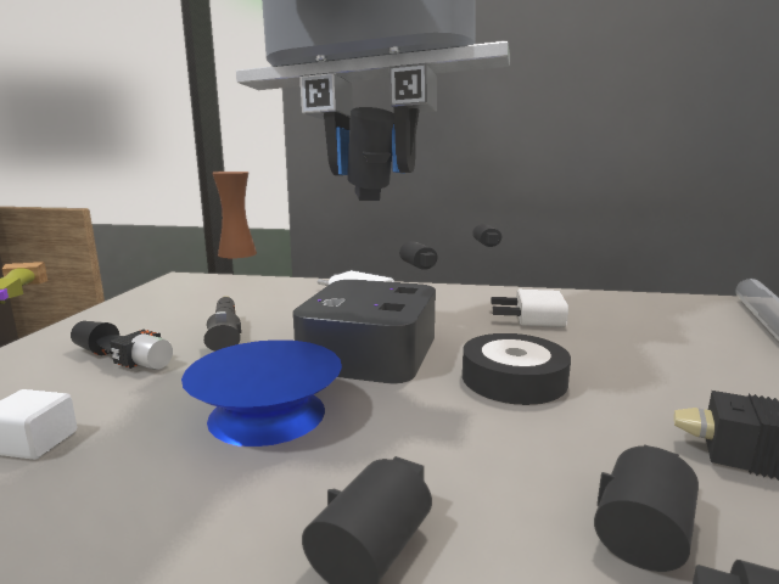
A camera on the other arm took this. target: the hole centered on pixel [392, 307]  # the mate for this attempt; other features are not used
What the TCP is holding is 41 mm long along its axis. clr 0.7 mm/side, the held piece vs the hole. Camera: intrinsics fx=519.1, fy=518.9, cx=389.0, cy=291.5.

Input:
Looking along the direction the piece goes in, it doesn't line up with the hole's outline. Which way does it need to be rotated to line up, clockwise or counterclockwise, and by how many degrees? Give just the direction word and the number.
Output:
clockwise 30.5
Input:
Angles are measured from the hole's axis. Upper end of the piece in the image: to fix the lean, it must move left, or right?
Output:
left
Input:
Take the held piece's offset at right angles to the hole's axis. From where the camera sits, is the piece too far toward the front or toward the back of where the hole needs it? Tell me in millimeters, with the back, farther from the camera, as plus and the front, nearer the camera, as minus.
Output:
+3.7 mm
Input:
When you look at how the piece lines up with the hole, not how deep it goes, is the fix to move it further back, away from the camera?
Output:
No
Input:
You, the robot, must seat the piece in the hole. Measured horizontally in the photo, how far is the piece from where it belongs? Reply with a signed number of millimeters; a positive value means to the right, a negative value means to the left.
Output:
-12.7 mm
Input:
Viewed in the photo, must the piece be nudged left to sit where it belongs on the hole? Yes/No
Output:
No
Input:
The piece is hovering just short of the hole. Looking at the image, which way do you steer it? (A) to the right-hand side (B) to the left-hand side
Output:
A
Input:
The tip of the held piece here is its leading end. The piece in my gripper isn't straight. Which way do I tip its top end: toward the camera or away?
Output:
Away from the camera.
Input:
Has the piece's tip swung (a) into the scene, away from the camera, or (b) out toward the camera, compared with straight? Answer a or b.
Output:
a
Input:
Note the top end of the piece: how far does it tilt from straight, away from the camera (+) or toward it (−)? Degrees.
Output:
-16.1°
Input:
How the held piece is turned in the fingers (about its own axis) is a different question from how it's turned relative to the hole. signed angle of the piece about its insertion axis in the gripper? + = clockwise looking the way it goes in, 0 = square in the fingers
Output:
-28.4°
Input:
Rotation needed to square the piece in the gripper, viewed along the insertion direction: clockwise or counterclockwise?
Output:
Clockwise
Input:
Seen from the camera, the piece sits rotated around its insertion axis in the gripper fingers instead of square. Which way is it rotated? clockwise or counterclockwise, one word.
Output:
counterclockwise
